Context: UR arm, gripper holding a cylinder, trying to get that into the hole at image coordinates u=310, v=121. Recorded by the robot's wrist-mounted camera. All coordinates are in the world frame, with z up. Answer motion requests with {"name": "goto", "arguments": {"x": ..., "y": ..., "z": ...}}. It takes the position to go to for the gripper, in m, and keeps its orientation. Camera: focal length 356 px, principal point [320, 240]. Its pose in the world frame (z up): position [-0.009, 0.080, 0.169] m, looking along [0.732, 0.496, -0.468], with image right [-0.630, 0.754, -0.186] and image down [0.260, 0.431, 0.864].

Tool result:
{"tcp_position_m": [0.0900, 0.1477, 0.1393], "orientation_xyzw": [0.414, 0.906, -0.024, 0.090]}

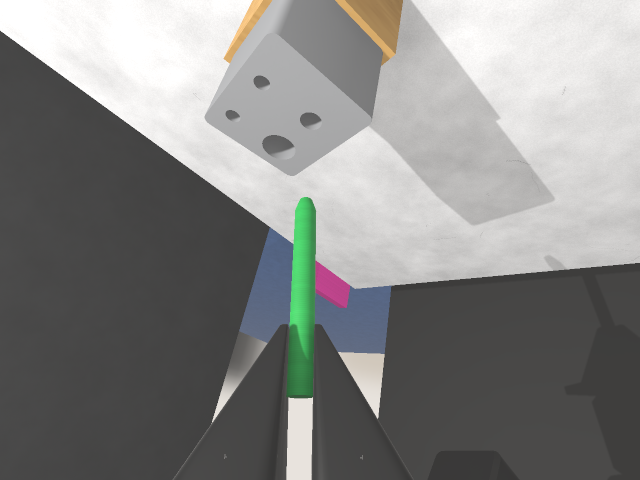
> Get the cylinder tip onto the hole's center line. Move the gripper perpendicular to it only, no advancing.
{"name": "goto", "arguments": {"x": 0.0820, "y": 0.1359, "z": 0.1393}}
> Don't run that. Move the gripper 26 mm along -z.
{"name": "goto", "arguments": {"x": 0.0900, "y": 0.1477, "z": 0.1133}}
